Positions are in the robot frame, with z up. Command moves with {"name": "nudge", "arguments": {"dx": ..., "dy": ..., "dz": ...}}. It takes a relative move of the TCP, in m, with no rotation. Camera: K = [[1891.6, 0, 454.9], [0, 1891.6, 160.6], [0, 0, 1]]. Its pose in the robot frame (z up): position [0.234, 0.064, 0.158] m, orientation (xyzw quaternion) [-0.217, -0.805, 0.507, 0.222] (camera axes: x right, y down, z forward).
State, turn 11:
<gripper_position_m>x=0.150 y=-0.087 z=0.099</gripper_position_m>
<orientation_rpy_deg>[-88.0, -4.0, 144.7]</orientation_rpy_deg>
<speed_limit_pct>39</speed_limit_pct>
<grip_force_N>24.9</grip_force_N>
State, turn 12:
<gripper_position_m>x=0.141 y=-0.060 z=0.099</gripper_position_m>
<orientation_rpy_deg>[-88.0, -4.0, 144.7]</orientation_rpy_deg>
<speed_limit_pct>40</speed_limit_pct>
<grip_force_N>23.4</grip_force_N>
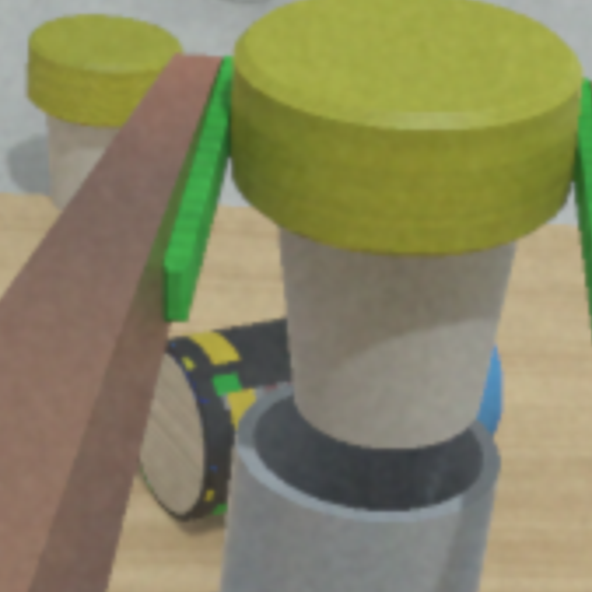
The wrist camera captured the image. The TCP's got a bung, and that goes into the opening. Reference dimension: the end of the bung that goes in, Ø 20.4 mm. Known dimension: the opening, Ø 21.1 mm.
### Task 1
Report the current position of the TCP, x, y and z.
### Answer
x=0.141 y=-0.060 z=0.099
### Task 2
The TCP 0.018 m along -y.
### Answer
{"name": "nudge", "arguments": {"dx": 0.000, "dy": -0.018, "dz": 0.000}}
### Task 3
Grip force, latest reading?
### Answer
23.4 N
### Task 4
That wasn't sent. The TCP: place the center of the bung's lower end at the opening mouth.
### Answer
{"name": "nudge", "arguments": {"dx": 0.000, "dy": -0.002, "dz": -0.006}}
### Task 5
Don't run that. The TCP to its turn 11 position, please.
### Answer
{"name": "nudge", "arguments": {"dx": 0.009, "dy": -0.027, "dz": 0.000}}
